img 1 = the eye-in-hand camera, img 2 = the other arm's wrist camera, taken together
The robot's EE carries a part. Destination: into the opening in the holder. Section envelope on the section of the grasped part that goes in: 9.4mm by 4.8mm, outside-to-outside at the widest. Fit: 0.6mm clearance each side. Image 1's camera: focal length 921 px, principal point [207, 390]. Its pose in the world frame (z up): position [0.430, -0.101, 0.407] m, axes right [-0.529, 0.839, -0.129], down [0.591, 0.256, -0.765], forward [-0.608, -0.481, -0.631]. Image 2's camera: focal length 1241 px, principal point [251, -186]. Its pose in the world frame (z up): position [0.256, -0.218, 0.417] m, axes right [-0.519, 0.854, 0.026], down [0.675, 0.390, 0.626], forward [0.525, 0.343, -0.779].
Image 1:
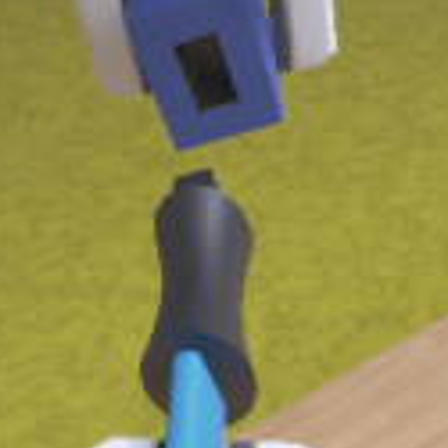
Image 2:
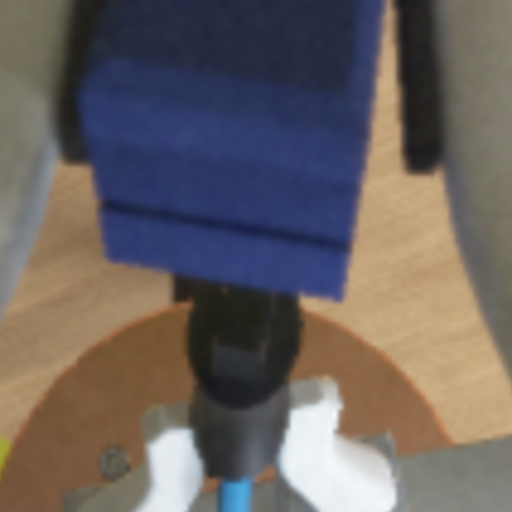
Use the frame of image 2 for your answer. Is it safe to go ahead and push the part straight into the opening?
Yes. It's lined up and straight, so slide it straight in.

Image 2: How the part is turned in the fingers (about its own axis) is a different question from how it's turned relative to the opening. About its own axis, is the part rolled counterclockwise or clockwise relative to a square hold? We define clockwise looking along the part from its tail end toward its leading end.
counterclockwise

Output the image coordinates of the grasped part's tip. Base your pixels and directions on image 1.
[205, 201]

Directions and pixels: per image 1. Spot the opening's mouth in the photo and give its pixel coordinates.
[206, 74]

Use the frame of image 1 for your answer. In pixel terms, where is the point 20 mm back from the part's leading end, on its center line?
[201, 314]

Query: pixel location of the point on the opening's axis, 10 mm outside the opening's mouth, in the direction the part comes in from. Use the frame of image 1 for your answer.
[205, 112]

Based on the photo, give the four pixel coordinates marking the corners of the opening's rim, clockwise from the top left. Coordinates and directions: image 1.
[174, 47], [214, 34], [237, 101], [199, 112]

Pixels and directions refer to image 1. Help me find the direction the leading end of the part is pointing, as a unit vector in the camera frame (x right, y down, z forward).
[0.02, -0.74, 0.67]

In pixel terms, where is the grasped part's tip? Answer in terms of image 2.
[246, 300]

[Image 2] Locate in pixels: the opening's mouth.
[249, 142]

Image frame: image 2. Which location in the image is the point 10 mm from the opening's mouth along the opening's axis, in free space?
[247, 204]

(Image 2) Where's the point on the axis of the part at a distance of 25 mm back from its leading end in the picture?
[241, 393]

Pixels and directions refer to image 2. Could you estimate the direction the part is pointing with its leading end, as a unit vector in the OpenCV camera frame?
[0.02, -0.68, -0.73]

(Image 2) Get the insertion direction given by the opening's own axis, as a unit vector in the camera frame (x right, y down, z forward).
[0.02, -0.69, -0.73]

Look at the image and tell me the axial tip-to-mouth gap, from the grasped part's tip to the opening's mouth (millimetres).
30.0

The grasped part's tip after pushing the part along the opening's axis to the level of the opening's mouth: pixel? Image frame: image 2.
[251, 139]

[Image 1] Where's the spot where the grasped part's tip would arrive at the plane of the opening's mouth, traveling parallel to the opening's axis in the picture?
[208, 76]
